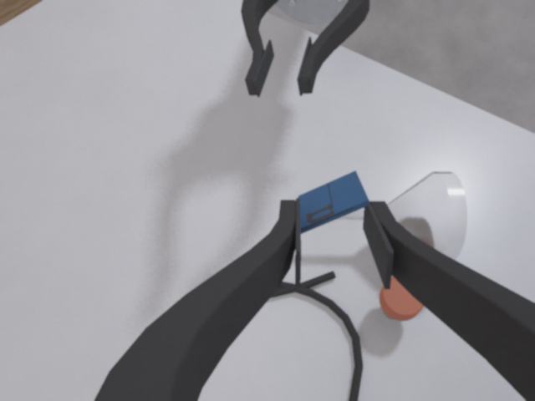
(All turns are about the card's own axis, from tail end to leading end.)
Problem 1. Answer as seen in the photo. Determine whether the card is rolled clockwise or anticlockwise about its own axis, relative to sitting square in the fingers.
Anticlockwise
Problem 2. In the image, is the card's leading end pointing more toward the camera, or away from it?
Away
